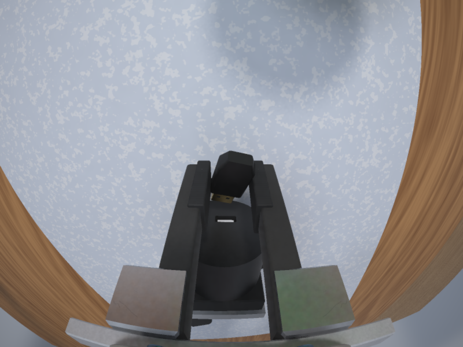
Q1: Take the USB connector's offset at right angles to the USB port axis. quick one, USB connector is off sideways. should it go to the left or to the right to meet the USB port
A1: to the right

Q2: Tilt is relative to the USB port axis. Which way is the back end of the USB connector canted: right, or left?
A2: It's canted right.

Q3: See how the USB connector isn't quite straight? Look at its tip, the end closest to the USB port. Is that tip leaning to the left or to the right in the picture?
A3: Left

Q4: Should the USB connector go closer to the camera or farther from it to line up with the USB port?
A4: Closer

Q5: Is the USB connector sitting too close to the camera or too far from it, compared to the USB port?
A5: Too far

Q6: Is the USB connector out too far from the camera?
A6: Yes

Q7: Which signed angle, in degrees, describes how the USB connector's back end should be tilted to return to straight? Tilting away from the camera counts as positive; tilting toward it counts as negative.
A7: +23°

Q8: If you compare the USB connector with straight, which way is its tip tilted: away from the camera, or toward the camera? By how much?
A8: Away from the camera, 23 degrees
